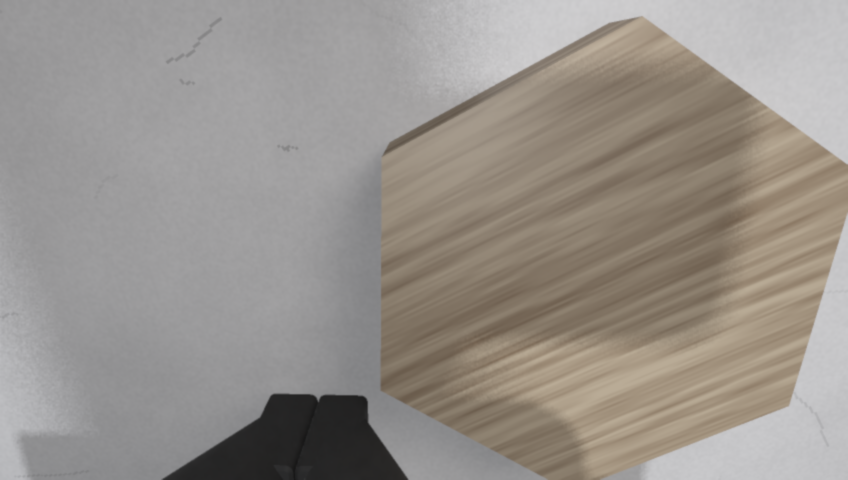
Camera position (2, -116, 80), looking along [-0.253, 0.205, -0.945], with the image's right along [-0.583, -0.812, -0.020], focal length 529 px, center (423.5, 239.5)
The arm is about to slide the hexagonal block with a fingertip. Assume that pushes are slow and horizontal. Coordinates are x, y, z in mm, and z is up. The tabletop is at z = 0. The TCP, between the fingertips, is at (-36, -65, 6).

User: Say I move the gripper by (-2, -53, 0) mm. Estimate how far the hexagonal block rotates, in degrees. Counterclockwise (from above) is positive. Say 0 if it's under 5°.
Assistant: 0

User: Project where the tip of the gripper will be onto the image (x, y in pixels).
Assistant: (601, 273)
